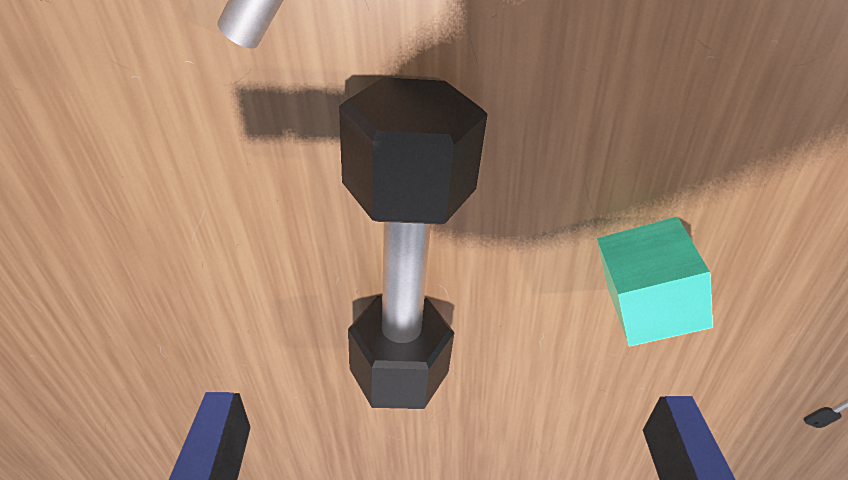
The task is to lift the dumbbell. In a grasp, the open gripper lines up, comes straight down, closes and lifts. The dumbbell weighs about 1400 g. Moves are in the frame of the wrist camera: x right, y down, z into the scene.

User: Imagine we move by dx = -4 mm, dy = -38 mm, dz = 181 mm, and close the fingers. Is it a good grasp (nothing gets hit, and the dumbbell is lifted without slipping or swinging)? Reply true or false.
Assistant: true

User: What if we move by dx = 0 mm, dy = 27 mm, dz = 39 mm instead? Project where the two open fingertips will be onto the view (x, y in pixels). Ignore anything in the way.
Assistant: [287, 457] and [598, 458]

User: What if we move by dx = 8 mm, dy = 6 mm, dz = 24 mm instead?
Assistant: [303, 407] and [645, 409]

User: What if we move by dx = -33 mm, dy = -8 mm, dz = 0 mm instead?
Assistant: [105, 377] and [512, 381]

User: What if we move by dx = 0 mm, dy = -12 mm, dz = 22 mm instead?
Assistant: [271, 343] and [618, 346]
